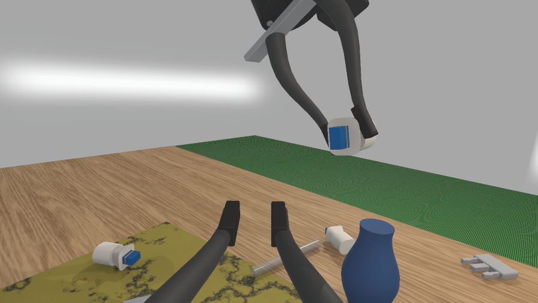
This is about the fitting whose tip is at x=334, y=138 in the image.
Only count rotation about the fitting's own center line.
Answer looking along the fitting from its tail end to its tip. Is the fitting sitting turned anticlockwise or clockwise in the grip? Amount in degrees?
23° anticlockwise

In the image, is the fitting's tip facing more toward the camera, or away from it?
Toward

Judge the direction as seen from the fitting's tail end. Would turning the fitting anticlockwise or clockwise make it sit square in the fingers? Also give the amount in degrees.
23° clockwise
